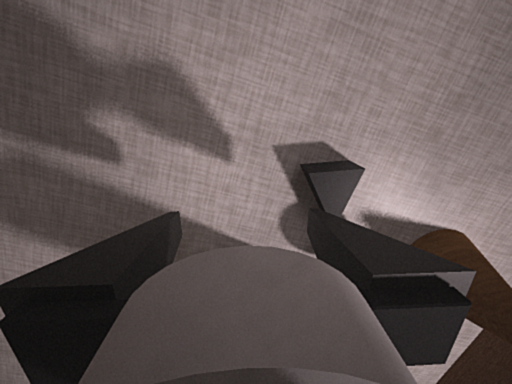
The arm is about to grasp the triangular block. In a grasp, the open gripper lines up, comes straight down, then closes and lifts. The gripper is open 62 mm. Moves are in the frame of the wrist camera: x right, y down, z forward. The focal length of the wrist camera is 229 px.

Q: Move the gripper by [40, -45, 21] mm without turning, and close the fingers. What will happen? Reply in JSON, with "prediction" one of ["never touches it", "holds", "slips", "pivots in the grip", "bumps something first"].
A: {"prediction": "never touches it"}

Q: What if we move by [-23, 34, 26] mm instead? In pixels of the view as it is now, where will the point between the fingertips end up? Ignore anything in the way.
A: [208, 272]

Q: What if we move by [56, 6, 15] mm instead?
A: [347, 229]

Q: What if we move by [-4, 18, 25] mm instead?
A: [240, 246]

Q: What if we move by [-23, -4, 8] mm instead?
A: [202, 211]
